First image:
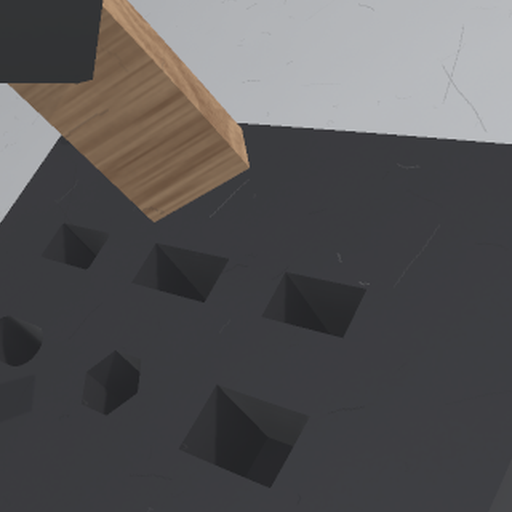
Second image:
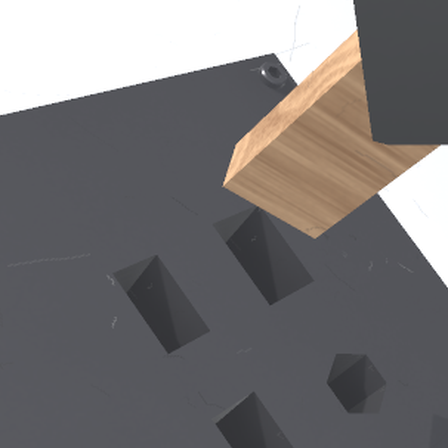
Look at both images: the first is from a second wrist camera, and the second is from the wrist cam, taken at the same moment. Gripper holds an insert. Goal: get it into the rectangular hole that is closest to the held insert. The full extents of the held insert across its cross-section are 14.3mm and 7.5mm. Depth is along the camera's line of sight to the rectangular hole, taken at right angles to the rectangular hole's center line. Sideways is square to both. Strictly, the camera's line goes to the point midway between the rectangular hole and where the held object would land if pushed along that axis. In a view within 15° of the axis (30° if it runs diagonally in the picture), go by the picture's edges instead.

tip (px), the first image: (199, 176)
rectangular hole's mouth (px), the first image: (313, 303)
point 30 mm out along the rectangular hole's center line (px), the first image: (224, 180)
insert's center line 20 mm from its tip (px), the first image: (99, 73)
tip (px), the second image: (274, 192)
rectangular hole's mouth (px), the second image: (162, 302)
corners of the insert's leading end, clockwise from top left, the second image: (235, 145), (322, 197), (313, 239), (221, 187)
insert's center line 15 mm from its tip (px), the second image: (342, 135)
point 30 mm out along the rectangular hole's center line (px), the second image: (249, 201)
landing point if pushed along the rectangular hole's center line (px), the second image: (176, 304)
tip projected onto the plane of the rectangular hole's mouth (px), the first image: (301, 312)
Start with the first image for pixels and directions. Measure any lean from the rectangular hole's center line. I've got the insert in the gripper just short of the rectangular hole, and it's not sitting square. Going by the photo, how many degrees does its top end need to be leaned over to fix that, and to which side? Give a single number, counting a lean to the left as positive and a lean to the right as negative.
-5°
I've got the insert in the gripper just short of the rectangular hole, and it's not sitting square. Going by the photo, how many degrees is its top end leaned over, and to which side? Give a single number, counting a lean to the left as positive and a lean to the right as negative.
5°
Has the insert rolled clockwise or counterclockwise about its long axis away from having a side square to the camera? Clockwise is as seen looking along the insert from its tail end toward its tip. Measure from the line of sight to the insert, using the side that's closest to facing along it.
clockwise
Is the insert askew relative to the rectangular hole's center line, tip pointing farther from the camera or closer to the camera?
closer
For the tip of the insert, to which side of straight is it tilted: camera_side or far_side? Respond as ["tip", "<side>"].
["tip", "camera_side"]
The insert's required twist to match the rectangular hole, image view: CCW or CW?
CW
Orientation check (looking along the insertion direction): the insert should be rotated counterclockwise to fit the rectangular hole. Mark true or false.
False
